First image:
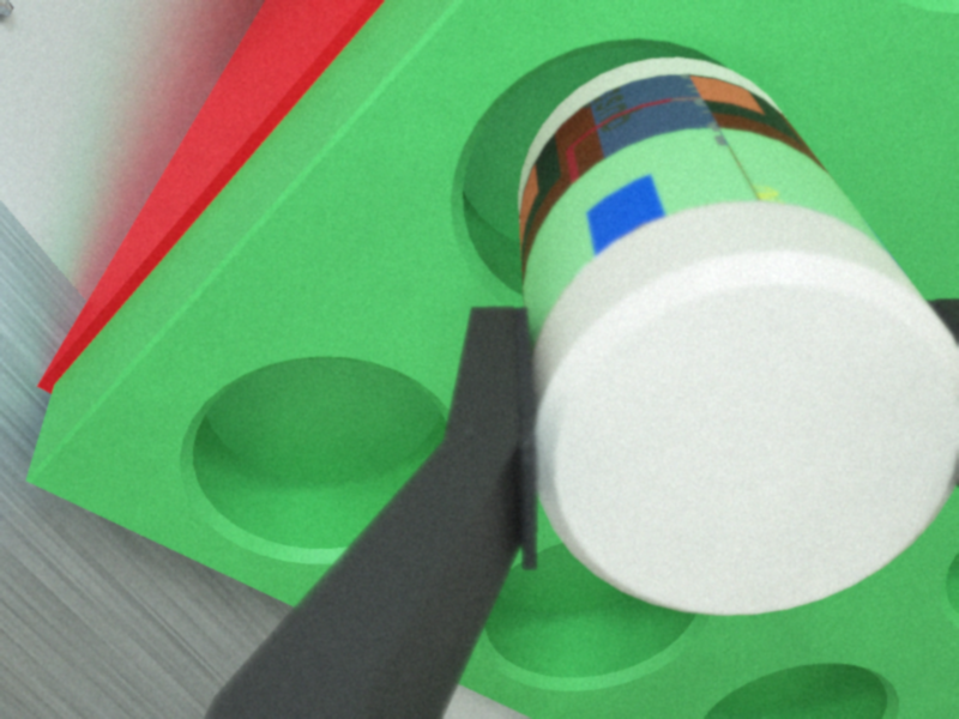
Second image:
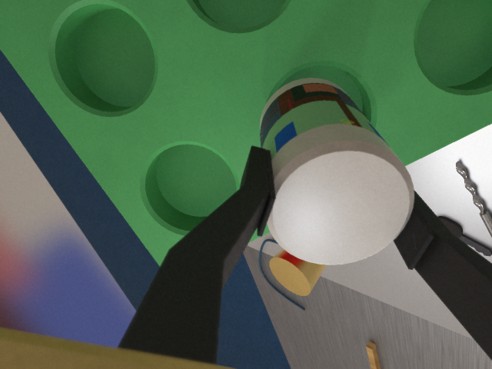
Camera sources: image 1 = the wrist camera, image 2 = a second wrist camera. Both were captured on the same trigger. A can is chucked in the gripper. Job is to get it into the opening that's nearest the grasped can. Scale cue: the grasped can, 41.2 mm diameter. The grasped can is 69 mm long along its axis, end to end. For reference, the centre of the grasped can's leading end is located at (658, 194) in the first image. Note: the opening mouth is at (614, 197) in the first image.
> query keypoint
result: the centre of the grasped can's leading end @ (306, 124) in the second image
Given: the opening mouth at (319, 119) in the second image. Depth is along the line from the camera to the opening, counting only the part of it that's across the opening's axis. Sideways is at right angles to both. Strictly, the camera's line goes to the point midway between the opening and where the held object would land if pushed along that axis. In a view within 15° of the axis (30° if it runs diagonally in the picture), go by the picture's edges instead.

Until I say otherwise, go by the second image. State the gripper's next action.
Swing the can's rear end 4 degrees left and 10 degrees up in the image, pivoting on its leading end. Move the can 5.9 mm right. Then push it straight in.
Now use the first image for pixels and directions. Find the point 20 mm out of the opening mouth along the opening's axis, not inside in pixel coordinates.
(644, 269)
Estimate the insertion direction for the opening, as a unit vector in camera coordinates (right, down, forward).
[-0.11, -0.61, 0.78]
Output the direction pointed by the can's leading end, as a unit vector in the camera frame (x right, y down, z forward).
[0.01, -0.49, 0.87]
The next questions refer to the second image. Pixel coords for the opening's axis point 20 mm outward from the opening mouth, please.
(324, 127)
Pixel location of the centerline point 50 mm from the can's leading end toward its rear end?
(327, 180)
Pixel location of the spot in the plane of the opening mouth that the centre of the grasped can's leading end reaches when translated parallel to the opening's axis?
(306, 122)
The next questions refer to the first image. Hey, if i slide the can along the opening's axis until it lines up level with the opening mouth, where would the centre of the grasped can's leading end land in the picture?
(650, 177)
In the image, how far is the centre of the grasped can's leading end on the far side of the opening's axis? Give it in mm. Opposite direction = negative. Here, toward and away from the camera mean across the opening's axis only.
-0.5
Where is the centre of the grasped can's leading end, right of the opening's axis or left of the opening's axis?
right
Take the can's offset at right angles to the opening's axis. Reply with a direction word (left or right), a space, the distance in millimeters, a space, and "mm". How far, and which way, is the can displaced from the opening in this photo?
right 6.0 mm
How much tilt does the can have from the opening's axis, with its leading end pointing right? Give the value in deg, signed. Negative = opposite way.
2
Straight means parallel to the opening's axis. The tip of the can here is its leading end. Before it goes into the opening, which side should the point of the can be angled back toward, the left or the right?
It should be angled back toward the left.
